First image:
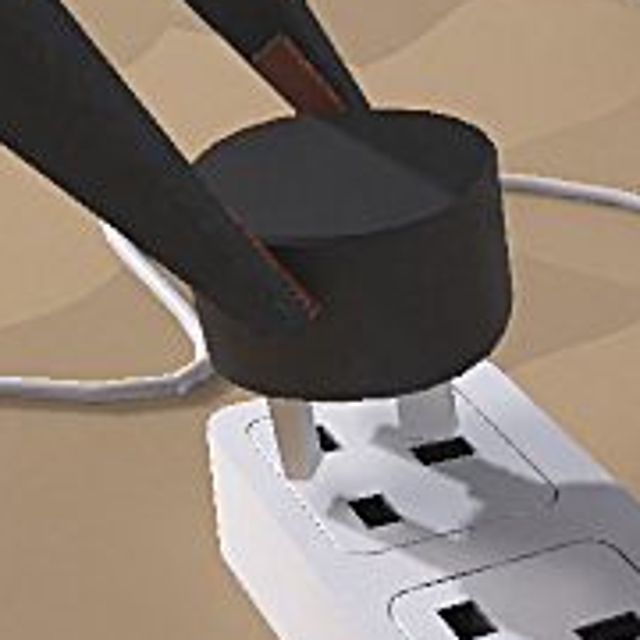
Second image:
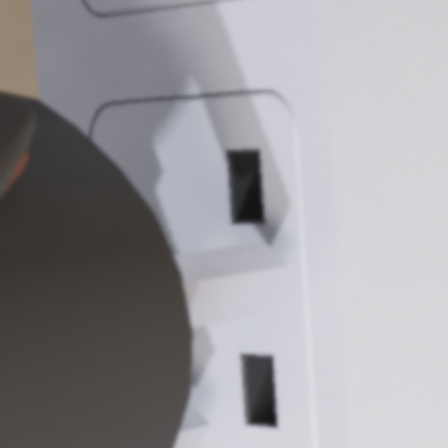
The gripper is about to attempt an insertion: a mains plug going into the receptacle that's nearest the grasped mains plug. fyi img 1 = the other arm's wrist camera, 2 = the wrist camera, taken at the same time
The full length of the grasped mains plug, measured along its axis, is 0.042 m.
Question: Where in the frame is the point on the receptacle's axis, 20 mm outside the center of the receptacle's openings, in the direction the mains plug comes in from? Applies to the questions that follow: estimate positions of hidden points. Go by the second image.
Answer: (33, 303)

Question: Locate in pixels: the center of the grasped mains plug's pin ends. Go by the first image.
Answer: (383, 433)

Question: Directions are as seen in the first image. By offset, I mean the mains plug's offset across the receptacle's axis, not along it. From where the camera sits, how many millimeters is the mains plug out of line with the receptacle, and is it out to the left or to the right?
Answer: 3 mm, to the left

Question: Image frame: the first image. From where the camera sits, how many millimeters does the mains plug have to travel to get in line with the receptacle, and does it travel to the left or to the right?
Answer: 3 mm, to the right

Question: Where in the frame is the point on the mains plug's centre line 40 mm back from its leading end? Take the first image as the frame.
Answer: (337, 184)

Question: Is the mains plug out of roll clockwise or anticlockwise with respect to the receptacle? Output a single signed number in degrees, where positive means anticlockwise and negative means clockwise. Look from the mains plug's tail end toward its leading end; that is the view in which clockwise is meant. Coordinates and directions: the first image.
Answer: -39

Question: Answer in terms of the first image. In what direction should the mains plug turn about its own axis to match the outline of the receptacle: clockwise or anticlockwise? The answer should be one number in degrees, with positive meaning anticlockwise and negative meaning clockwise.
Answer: +39

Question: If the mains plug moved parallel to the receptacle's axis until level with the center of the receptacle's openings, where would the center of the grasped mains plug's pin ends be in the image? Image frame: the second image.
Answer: (211, 297)

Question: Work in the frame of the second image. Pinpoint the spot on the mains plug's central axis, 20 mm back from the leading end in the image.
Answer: (17, 329)

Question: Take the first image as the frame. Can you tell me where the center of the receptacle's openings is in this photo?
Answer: (401, 460)

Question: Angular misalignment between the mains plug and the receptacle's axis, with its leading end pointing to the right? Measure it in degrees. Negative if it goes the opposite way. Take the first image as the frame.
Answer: +8

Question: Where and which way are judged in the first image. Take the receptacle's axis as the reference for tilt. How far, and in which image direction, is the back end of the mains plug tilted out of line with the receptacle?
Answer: 8° to the left

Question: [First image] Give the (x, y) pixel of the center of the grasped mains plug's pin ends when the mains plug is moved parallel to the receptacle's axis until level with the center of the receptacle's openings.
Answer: (384, 461)

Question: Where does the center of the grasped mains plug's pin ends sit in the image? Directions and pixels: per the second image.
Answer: (172, 301)

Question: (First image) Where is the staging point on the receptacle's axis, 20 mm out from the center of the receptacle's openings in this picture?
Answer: (398, 345)

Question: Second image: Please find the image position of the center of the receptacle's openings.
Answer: (197, 288)

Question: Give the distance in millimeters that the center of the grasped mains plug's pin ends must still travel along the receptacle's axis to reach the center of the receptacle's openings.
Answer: 5 mm
